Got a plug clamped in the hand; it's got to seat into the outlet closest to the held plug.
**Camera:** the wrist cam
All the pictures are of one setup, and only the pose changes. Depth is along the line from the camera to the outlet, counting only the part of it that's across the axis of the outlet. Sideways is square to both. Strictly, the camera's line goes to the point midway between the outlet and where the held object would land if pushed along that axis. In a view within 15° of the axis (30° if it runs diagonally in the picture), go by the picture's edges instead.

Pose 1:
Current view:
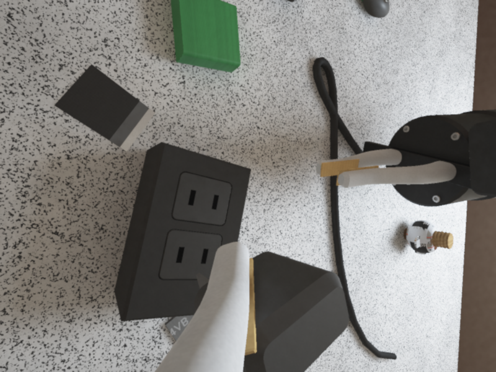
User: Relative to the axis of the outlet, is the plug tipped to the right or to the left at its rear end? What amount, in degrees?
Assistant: 0 deg

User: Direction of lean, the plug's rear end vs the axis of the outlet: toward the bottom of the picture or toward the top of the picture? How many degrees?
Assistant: 2 deg up

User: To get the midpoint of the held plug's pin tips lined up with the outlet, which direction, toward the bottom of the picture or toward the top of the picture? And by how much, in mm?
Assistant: 1 mm down

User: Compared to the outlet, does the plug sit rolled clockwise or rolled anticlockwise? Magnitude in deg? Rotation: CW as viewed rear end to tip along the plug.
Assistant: 28 deg anticlockwise

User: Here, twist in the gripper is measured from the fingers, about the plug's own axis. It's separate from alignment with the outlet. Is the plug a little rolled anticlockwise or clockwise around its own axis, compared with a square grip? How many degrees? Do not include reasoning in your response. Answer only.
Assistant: 7 deg clockwise
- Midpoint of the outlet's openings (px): (192, 255)
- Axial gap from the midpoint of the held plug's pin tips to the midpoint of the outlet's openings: 29 mm

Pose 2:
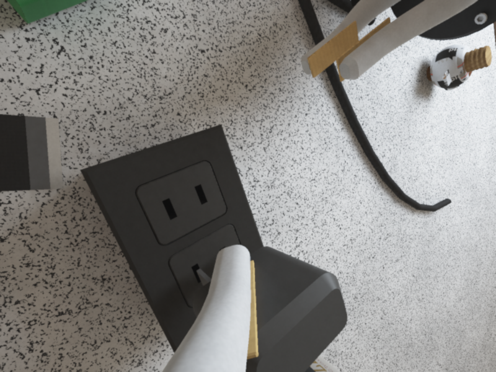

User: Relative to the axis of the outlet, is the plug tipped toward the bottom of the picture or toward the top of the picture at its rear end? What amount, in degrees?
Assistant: 0 deg

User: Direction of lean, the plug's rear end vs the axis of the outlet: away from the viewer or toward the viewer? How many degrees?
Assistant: 0 deg

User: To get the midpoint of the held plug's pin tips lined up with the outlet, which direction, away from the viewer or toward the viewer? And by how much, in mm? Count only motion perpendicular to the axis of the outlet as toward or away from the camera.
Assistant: 0 mm

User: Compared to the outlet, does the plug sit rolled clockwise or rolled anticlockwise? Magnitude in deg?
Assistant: 0 deg

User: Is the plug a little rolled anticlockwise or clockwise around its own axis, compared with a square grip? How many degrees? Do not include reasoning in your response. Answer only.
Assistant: 0 deg
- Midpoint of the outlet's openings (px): (212, 264)
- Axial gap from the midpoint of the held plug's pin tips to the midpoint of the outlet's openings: 3 mm

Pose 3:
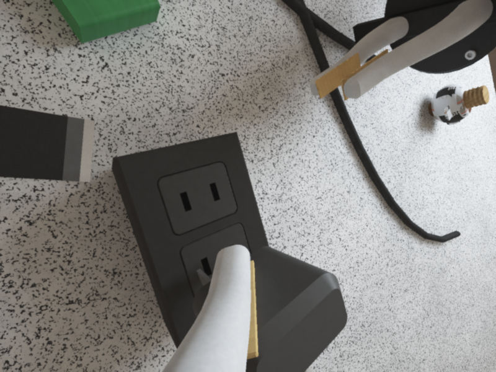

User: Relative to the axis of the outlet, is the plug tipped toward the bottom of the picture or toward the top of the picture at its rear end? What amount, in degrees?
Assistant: 3 deg down

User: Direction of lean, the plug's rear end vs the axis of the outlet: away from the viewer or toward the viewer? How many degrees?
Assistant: 4 deg away

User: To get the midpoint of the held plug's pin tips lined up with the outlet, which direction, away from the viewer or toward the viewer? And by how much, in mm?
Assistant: 3 mm away

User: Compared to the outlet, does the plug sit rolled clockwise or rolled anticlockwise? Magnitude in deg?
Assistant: 6 deg anticlockwise

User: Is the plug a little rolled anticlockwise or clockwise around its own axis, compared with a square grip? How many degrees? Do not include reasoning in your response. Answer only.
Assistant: 0 deg
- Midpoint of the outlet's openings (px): (220, 260)
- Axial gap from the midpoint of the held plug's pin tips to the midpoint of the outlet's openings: 5 mm

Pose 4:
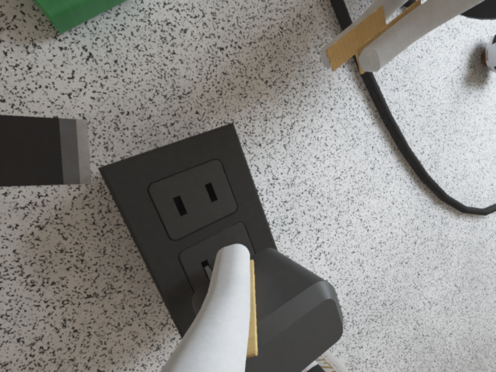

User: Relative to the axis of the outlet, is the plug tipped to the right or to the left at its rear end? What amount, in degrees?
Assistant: 0 deg

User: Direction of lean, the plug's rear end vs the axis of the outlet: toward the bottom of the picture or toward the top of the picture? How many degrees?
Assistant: 0 deg

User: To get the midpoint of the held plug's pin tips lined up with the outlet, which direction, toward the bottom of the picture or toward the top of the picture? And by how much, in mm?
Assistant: 0 mm

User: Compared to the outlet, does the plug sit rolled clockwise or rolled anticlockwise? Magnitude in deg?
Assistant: 0 deg

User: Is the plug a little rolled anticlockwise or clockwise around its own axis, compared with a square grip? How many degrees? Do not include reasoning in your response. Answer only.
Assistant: 0 deg
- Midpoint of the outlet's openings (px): (221, 261)
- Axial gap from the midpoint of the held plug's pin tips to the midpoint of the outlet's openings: 3 mm

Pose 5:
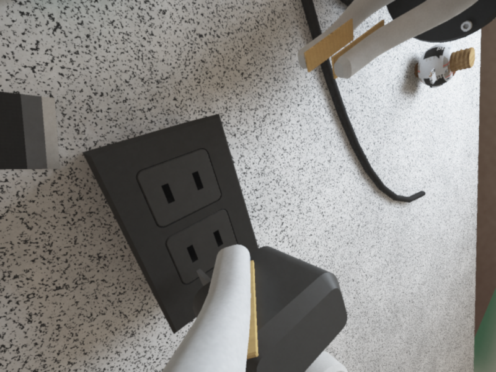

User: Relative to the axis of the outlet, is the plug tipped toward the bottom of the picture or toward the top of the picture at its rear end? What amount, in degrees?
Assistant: 1 deg up

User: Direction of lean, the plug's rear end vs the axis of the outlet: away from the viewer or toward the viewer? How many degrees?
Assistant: 6 deg toward

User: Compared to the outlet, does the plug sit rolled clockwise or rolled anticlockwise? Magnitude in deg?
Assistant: 1 deg anticlockwise

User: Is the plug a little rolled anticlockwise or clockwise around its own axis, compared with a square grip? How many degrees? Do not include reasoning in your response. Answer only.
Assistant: 0 deg
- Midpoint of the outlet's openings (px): (205, 245)
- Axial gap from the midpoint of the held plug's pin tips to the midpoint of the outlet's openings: 12 mm

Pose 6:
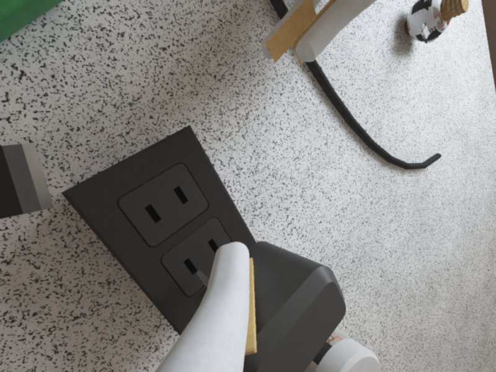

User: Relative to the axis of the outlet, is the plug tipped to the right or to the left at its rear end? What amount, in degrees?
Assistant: 0 deg

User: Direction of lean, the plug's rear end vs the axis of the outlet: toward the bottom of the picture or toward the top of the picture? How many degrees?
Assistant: 0 deg

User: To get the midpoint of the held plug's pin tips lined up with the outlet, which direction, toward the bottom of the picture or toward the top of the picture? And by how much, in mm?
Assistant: 0 mm

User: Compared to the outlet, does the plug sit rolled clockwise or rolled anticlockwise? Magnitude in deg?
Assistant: 0 deg

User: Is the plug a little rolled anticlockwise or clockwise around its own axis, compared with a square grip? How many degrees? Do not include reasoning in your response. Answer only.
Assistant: 10 deg anticlockwise
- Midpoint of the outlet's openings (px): (202, 256)
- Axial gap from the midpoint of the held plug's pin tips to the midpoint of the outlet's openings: 13 mm
